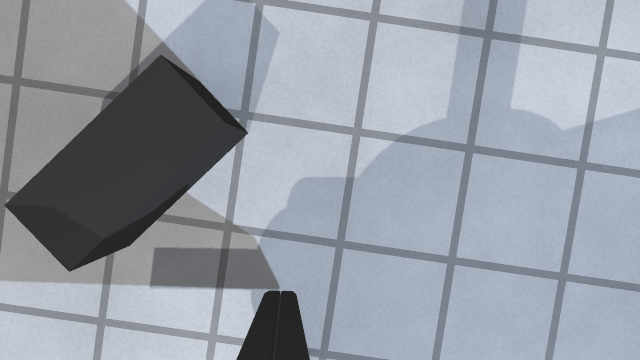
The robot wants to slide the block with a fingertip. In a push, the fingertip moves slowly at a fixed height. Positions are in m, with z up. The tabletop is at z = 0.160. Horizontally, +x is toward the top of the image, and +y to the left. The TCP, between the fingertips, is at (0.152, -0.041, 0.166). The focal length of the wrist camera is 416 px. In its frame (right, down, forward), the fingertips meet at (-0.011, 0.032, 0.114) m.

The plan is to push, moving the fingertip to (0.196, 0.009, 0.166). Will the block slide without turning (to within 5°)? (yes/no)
no
